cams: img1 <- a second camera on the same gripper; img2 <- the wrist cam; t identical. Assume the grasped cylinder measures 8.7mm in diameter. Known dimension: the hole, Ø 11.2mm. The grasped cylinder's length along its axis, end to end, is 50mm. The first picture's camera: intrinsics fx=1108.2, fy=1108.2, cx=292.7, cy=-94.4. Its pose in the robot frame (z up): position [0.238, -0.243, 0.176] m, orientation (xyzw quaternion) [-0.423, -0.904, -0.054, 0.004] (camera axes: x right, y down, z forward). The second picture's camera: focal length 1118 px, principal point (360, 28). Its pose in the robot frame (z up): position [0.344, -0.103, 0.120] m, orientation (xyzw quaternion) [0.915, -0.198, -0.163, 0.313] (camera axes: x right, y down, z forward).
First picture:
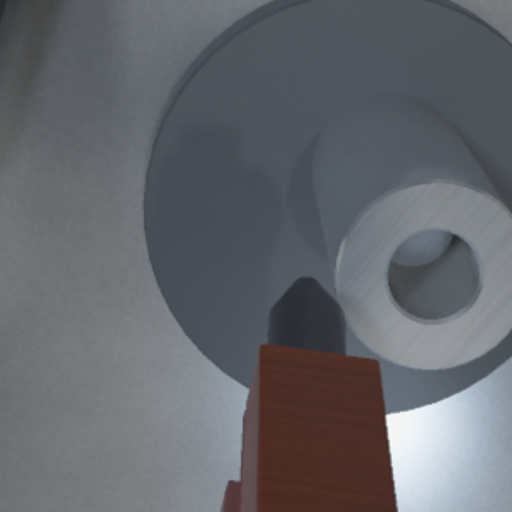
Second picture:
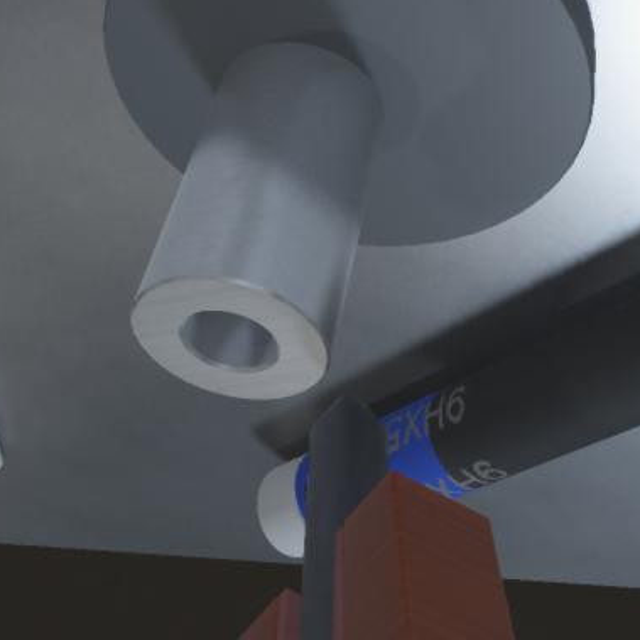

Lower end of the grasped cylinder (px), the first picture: (306, 287)
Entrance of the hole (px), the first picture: (434, 276)
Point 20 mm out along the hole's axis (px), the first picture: (469, 360)
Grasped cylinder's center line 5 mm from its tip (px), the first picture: (306, 318)
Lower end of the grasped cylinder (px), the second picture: (349, 405)
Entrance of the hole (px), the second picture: (229, 342)
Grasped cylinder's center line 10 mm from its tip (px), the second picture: (348, 471)
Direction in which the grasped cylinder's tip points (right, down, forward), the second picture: [0.00, -0.41, 0.91]
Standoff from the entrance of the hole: 2 mm
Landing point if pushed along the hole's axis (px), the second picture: (352, 389)
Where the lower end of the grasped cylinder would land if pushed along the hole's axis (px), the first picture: (305, 279)
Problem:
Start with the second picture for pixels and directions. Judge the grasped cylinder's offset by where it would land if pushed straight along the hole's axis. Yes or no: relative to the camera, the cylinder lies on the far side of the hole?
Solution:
Yes
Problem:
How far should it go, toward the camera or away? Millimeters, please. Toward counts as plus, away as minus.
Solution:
+3 mm
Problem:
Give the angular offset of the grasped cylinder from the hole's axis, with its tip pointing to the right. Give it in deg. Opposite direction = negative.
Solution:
-7
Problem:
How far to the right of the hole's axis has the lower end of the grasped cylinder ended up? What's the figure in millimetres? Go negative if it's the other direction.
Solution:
15
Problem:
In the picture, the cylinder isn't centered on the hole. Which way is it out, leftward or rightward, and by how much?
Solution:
Rightward, 15 mm
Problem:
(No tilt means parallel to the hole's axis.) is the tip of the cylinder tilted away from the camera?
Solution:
yes
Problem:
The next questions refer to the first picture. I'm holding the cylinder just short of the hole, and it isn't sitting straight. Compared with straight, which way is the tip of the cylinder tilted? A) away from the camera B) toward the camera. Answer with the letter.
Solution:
B
